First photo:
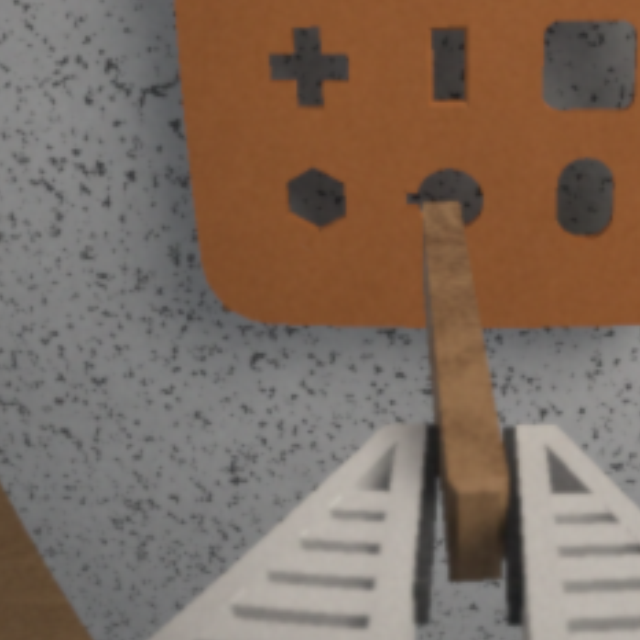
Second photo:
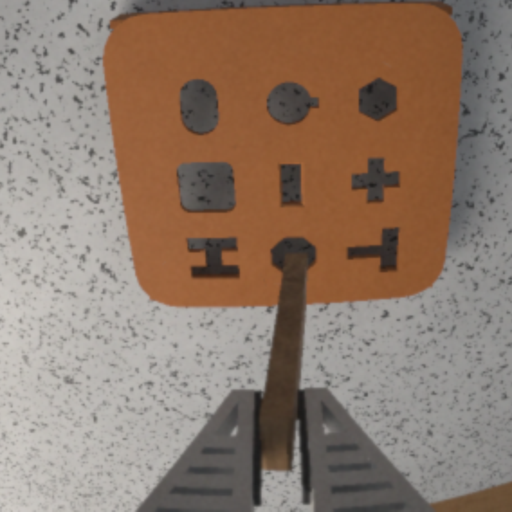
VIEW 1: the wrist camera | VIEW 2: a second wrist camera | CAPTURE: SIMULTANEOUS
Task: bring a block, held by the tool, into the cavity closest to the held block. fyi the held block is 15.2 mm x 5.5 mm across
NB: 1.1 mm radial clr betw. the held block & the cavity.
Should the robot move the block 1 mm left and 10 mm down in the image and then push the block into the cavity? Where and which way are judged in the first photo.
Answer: No. That move goes the wrong way. Swing the block's tail end 6° left and 4° up in the image, pivoting on its leading end. Shift the block 1 mm left and 10 mm up in the image. Then guide it straight in.

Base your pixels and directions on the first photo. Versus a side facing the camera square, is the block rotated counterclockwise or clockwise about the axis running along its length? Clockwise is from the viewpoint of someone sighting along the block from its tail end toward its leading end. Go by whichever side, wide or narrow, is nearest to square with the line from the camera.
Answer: Clockwise
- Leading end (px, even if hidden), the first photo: x=440, y=243
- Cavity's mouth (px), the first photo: x=447, y=67
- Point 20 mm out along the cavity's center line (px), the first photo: x=444, y=88
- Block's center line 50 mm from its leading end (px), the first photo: x=468, y=469
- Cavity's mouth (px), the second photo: x=291, y=185
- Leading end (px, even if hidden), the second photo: x=296, y=276
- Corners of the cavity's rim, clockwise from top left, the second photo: x=281, y=165, x=301, y=164, x=302, y=204, x=282, y=205
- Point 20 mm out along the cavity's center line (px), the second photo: x=293, y=209
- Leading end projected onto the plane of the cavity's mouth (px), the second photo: x=287, y=161
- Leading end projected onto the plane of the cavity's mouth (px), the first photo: x=454, y=110

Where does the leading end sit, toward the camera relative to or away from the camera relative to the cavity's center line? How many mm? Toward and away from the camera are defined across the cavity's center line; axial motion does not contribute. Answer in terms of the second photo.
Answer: Toward, 10 mm

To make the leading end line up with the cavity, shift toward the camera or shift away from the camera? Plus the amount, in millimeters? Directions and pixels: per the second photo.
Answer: Away, 10 mm
